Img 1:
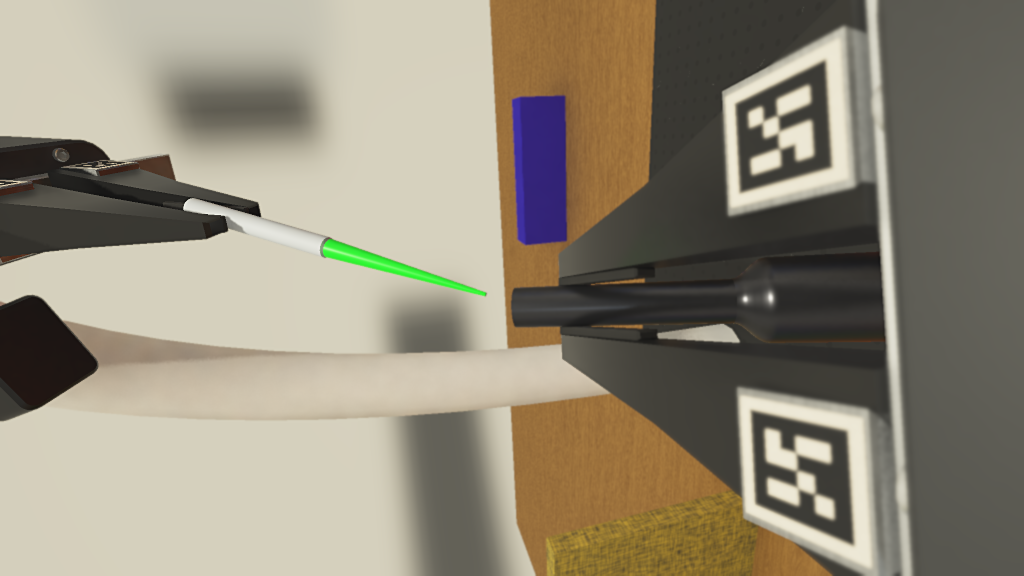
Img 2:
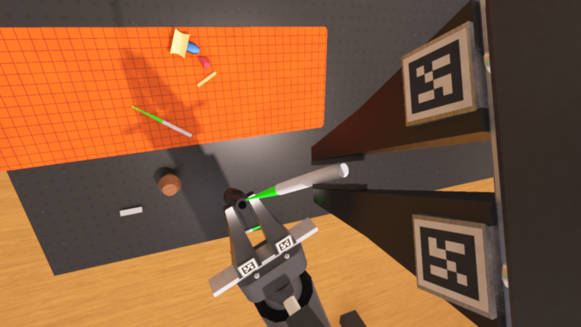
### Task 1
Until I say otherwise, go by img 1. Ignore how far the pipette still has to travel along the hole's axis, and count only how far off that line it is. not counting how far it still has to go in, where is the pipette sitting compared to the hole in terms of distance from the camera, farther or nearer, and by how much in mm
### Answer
farther, 3 mm

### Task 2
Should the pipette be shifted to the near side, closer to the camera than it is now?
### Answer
Yes

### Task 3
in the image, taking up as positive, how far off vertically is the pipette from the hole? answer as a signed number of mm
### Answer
+4 mm

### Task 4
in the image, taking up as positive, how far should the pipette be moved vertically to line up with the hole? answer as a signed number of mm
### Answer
-4 mm

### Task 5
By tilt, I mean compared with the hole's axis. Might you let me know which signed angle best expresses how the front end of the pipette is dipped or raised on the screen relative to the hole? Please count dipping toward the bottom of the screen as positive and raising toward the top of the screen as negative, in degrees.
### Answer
+18°

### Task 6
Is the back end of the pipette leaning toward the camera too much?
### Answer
No

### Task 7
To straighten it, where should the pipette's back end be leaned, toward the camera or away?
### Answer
It should be leaned toward the camera.
